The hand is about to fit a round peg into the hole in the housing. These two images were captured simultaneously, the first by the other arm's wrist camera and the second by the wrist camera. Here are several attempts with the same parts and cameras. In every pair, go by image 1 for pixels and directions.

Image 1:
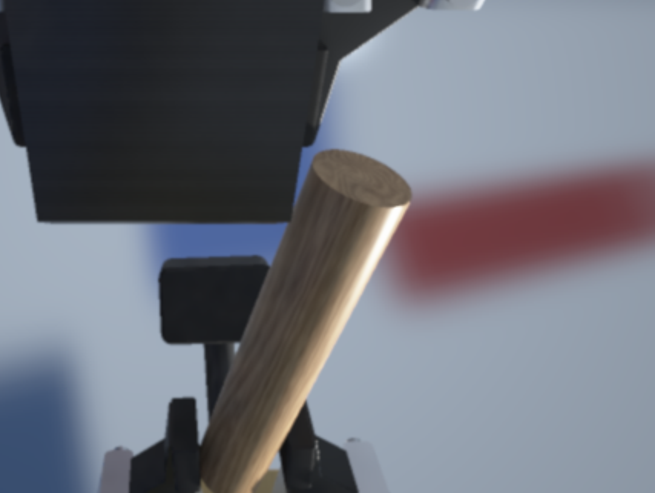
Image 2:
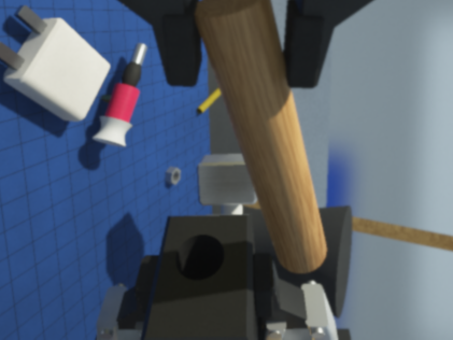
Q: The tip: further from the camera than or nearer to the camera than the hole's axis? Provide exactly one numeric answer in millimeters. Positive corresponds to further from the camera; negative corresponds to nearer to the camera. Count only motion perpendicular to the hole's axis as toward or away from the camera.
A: 7.6

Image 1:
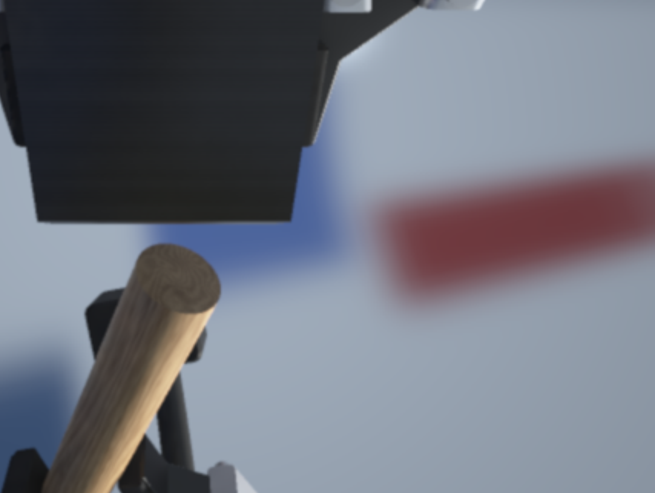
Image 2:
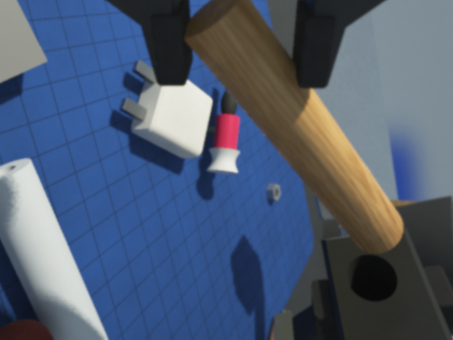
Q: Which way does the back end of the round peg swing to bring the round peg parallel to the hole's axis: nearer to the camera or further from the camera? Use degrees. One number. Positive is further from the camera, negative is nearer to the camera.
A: -2
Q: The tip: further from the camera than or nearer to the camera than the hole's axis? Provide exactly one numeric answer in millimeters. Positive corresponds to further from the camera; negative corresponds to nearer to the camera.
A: -1.3
